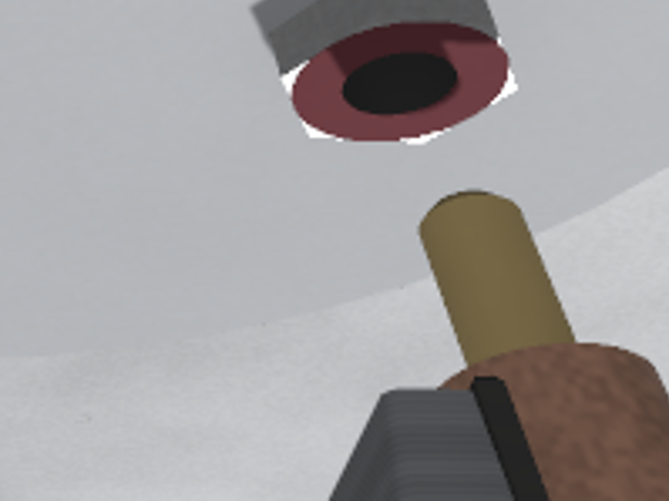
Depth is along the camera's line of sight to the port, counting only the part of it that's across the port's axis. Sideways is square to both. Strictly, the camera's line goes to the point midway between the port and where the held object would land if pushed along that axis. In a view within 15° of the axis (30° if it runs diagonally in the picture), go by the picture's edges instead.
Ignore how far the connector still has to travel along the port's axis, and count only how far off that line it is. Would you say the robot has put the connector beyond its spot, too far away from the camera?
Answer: Yes
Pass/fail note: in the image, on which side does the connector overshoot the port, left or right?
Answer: Right
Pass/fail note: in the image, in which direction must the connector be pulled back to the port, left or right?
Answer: Left
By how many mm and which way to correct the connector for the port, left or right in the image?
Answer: 1 mm left
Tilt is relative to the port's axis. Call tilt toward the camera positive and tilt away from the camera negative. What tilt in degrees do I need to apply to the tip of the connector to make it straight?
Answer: +3°
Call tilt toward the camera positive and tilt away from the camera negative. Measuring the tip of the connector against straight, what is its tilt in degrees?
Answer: -3°
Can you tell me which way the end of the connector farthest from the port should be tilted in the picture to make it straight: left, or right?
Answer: Left
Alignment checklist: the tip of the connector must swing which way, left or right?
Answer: right
